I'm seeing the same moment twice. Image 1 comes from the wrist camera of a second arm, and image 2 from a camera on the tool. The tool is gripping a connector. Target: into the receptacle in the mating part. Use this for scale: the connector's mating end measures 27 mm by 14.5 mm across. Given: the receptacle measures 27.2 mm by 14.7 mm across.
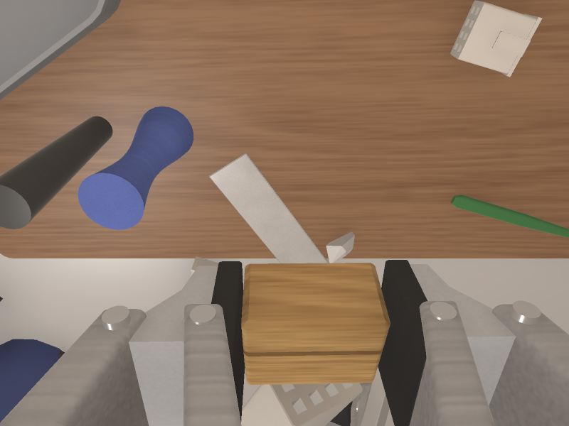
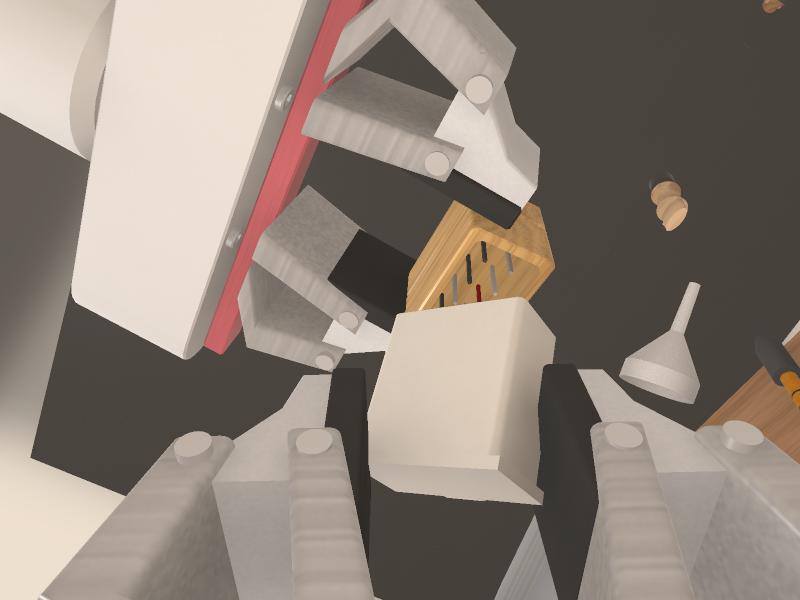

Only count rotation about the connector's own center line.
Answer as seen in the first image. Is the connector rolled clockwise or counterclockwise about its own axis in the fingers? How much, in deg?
clockwise, 35°
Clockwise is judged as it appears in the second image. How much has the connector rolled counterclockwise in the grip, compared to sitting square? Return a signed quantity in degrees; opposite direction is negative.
35
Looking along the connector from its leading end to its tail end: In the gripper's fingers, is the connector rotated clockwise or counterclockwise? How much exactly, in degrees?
clockwise, 35°
